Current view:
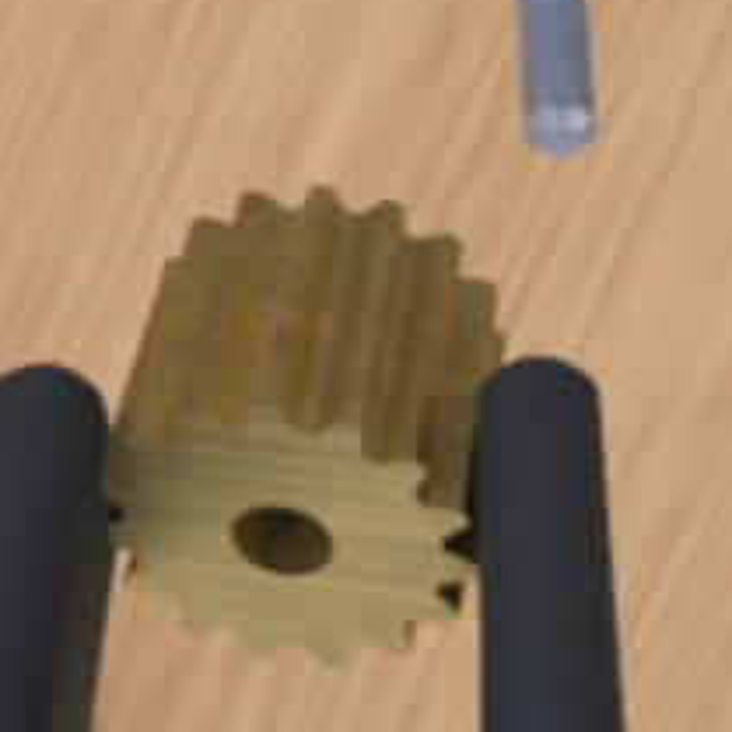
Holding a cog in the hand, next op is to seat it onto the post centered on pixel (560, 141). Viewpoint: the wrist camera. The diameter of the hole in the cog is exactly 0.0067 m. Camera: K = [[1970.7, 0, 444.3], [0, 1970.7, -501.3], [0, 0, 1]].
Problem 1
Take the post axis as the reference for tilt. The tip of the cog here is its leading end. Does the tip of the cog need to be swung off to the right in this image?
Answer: No.
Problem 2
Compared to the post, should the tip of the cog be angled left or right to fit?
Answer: Left.
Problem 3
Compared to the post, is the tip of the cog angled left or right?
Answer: Right.
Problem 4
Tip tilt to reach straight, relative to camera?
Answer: 9° toward the camera.
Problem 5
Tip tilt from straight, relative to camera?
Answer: 9° away from the camera.
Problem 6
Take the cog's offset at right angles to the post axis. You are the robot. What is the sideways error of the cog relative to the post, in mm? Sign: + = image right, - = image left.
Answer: -17.2 mm
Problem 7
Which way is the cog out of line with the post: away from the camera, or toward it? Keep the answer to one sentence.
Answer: It is out of line toward the camera.
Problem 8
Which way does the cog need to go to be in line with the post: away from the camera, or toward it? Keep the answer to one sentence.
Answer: It needs to go away from the camera.
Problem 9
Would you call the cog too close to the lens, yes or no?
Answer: Yes
